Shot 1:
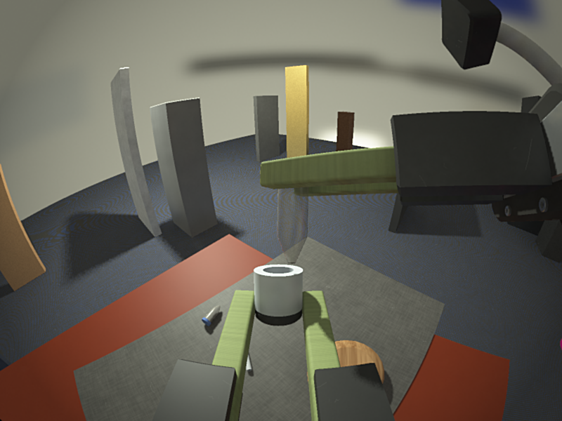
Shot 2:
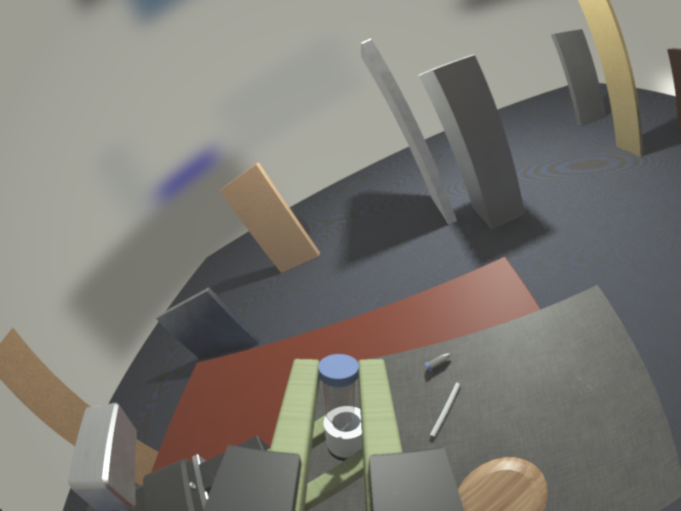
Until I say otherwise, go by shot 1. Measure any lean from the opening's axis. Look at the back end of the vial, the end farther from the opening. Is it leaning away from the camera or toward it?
Away
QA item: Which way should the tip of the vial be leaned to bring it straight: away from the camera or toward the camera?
The tip should be leaned 2° away from the camera.
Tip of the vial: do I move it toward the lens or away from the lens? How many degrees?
Away from the lens, 2°
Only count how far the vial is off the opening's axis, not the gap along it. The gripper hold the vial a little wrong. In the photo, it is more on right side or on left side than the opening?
Right side
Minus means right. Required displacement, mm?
7 mm
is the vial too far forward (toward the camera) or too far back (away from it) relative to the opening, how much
too far forward, 7 mm
